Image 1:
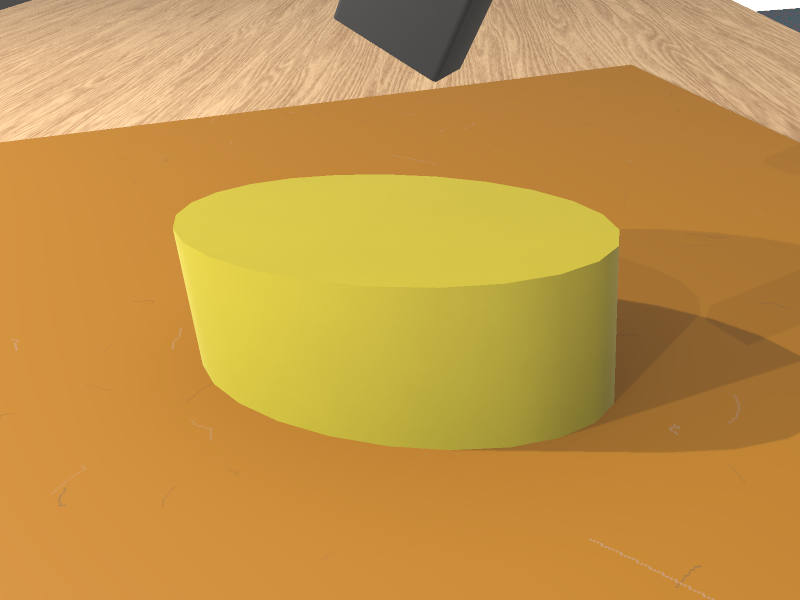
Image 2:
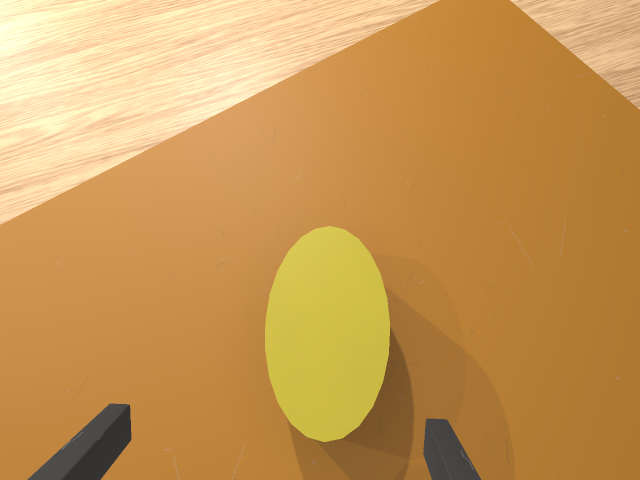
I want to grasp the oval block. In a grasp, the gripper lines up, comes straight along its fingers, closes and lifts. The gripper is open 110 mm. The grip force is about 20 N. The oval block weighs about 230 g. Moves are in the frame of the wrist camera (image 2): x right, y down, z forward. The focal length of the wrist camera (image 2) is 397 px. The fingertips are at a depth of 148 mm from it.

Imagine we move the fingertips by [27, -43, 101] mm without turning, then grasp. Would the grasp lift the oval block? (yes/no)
yes
